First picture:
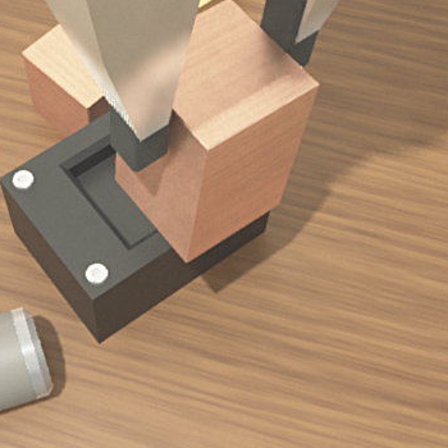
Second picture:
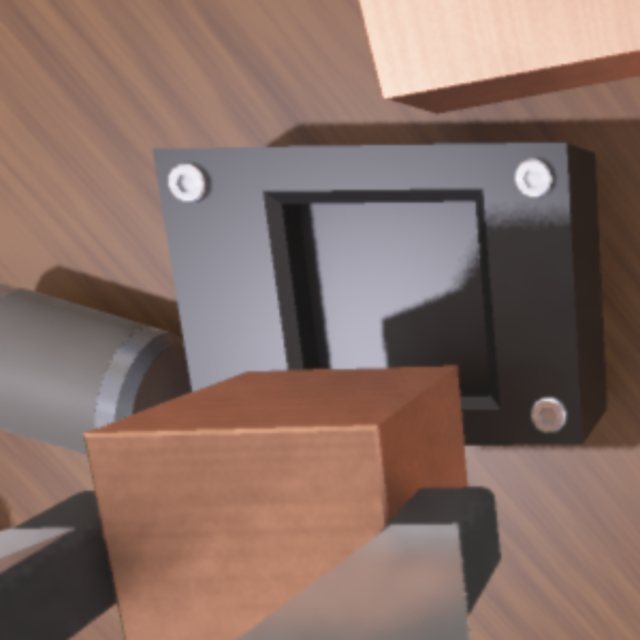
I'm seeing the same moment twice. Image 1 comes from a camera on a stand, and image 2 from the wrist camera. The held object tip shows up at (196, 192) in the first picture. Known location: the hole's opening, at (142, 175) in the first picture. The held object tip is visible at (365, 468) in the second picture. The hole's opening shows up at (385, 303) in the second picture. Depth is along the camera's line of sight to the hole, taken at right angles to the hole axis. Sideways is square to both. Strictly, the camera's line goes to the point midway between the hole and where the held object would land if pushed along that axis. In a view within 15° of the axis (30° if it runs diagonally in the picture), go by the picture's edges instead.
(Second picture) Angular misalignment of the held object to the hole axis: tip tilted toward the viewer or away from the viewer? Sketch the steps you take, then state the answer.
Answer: If it were straight, the held object would be seen about 24° from end-on
It's seen about 20° from end-on
Its rear end leans 24 - 20 = 4° toward the viewer, so its tip points away from the viewer
Answer: away

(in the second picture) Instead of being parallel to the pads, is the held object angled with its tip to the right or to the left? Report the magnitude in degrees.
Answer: left, 5°
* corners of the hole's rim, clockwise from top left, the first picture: (67, 166), (153, 113), (218, 185), (130, 242)
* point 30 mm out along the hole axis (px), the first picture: (141, 117)
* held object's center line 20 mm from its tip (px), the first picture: (204, 148)
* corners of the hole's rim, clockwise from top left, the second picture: (276, 203), (472, 201), (488, 398), (302, 399)
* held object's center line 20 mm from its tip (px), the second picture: (328, 500)
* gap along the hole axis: 21.0 mm
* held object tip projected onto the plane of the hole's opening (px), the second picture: (406, 441)
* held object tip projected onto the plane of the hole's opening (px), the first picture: (193, 229)

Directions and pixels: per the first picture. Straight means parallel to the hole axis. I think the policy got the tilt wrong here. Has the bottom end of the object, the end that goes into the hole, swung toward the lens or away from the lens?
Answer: toward

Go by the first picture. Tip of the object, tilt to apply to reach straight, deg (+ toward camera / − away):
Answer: -3°

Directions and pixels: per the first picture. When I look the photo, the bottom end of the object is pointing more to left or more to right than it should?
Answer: left
